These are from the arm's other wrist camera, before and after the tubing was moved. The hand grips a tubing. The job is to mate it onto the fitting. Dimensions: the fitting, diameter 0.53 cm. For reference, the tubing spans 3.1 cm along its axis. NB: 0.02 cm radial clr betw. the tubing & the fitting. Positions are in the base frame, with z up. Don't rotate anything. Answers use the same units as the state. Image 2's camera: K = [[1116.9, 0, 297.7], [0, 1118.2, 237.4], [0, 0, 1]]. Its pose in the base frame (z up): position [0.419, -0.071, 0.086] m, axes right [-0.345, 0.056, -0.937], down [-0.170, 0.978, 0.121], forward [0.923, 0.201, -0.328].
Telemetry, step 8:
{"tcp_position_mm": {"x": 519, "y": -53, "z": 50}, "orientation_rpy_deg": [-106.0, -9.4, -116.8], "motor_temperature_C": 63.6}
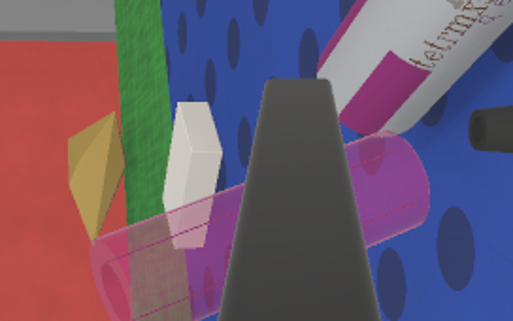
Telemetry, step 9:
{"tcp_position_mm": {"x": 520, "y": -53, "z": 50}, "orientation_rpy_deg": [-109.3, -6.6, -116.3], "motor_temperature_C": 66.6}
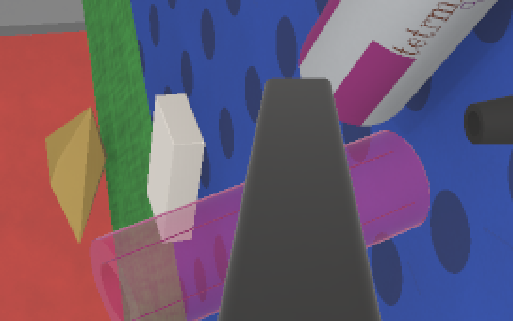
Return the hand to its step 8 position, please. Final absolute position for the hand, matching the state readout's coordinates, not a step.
{"x": 519, "y": -53, "z": 50}
